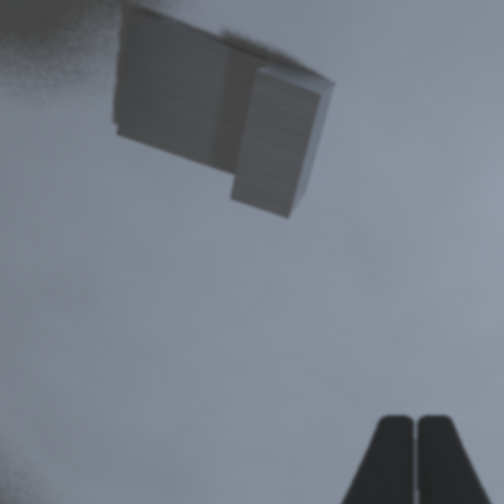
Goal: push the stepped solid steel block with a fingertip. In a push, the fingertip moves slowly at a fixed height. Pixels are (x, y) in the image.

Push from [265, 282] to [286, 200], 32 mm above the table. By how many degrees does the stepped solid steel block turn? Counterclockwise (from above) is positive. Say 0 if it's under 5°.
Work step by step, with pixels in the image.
In the image, it goes mostly up.
The center of mass is at [248, 122]. Projected to the push's height, it's at [236, 129].
The push's line passes right of the center of mass.
Pushing up, right of the center of mass, turns it counterclockwise.
Answer: 11
